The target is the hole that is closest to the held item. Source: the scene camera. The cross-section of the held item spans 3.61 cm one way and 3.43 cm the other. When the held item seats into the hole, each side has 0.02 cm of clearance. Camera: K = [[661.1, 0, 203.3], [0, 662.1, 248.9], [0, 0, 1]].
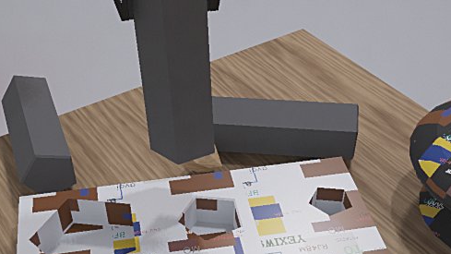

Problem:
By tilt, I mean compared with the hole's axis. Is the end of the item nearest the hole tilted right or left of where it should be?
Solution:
right

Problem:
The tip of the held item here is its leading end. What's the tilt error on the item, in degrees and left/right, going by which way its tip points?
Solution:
1.6° right

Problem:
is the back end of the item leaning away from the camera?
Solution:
yes

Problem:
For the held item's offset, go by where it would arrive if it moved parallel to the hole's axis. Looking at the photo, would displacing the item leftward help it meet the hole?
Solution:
No

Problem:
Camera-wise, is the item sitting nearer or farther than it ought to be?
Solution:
farther
